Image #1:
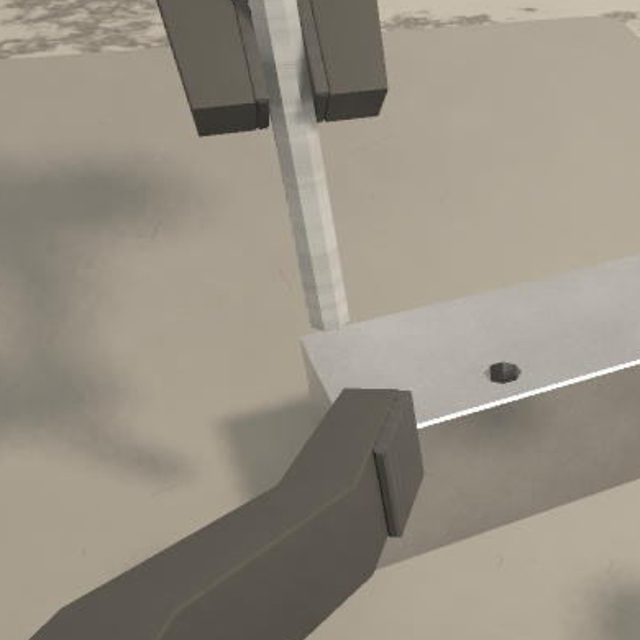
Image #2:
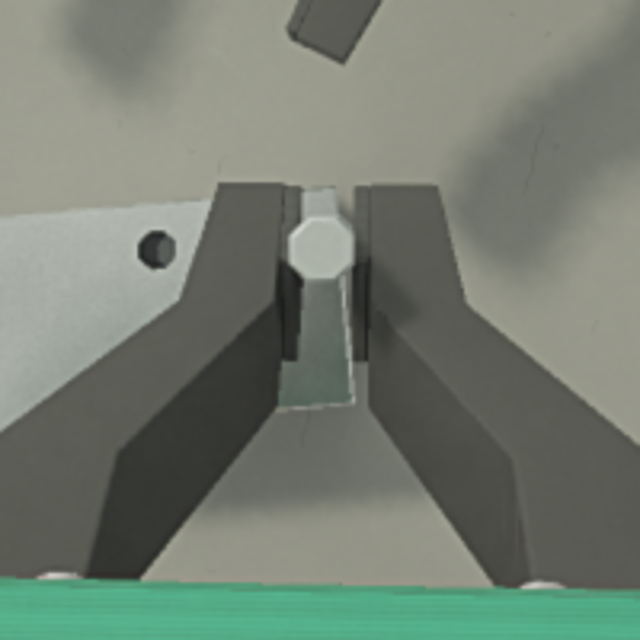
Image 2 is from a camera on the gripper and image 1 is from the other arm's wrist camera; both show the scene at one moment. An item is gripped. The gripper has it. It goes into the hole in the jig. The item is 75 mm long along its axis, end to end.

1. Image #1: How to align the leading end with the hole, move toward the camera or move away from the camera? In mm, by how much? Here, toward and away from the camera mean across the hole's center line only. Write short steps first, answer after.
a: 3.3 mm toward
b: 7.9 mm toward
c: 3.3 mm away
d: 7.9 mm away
Leading end at [329, 322], hole at [502, 372]
Gap along the axis ≈ 21.0 mm
Pushed straight in, it lands at [345, 414]
Its miss has a component of 24.8 px toward the camera
Scale that way ≈ 3.13 px/mm
Offset = 24.8 / 3.13 = 7.9 mm
Final answer: d
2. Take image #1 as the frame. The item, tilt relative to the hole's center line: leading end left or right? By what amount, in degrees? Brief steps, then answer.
Leading end at [329, 322]
50 mm back along its center line: [278, 37]
If it were straight, that would be at [283, 42]
The difference has a component of 5.4 px left
At about 7.05 px/mm, that's 5.4 / 7.05 = 0.8 mm
Its back end leans asin(0.8 / 50) = 1° that way, so its leading end points right
Final answer: Right, 1°
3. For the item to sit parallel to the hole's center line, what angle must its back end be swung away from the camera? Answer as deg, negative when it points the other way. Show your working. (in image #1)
If it were straight, the item would be seen about 57° from end-on
It's seen about 60° from end-on
Its back end leans 60 - 57 = 3° away from the camera, so its leading end points toward the camera
Final answer: -3
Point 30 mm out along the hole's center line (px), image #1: [496, 241]
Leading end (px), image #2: [331, 234]
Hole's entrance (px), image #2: [157, 250]
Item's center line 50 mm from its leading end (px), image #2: [325, 243]
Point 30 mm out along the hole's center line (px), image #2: [126, 246]
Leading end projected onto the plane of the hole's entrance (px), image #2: [333, 237]
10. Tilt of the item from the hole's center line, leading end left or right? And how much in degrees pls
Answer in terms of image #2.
0°
